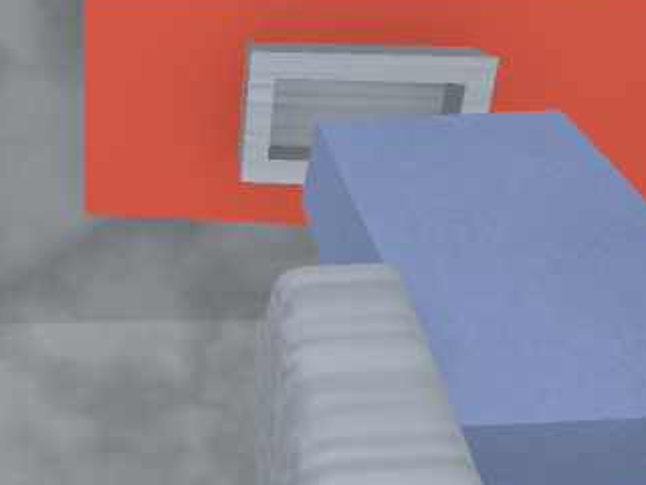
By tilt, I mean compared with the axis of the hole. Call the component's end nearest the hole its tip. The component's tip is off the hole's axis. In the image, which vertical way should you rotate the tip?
Down
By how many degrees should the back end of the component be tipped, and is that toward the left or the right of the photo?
8°, toward the left.
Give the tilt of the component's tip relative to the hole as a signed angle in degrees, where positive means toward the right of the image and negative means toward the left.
-8°
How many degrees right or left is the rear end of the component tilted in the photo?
8° right.
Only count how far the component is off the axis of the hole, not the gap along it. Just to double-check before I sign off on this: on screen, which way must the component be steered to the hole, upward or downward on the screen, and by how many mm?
Downward, 3.1 mm
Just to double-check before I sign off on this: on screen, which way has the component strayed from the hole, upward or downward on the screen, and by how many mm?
Upward, 3.1 mm
